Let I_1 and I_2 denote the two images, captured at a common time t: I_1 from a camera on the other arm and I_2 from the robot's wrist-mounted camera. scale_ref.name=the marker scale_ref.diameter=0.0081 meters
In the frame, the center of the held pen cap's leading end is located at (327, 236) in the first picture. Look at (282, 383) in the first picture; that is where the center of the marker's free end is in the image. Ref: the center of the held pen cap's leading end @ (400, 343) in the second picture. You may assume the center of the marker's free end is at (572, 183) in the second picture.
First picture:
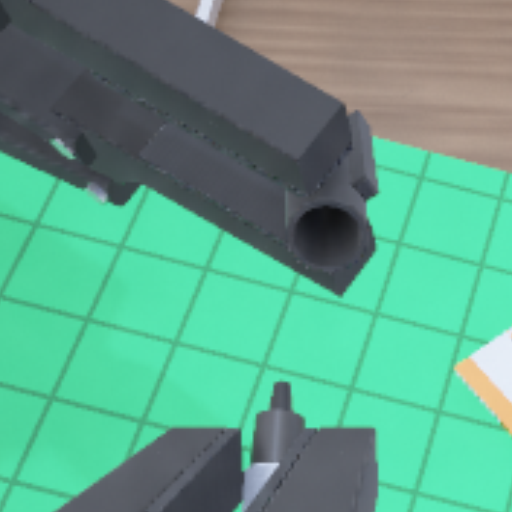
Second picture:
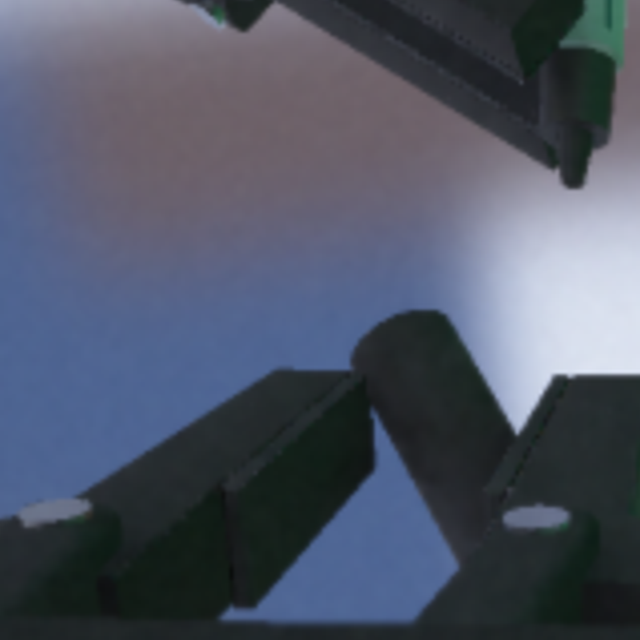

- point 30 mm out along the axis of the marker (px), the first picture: (293, 209)
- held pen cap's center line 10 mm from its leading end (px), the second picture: (441, 415)
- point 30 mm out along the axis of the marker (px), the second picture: (557, 464)
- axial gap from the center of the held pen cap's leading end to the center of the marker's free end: 15 mm
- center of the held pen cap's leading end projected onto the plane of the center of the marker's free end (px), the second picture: (411, 217)
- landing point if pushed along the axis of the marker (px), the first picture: (322, 333)

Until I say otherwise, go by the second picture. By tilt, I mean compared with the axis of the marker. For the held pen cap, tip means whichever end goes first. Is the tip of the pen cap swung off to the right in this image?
No.

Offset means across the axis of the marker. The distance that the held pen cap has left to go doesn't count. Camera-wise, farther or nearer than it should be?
Farther

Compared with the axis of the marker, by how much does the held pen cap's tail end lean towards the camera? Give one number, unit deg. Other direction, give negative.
16.6

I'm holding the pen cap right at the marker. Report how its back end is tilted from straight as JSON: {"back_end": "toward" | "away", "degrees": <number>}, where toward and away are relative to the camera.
{"back_end": "toward", "degrees": 16.6}
